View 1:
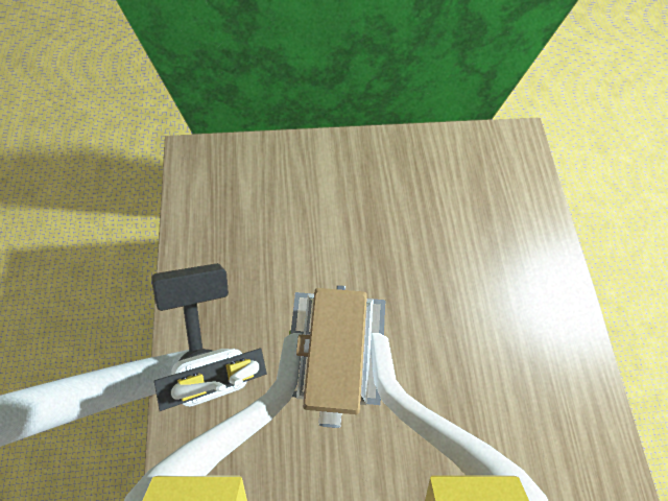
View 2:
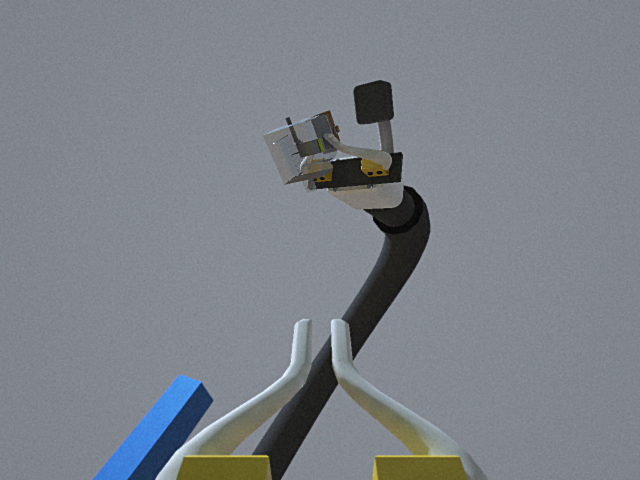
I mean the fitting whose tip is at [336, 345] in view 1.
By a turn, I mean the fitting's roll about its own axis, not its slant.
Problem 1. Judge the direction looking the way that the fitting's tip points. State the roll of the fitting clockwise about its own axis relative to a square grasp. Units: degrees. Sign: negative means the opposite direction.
5

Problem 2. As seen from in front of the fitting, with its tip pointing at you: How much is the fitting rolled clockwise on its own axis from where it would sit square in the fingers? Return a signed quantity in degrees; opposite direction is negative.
-5

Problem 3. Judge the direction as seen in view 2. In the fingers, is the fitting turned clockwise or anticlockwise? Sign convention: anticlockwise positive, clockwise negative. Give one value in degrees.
5
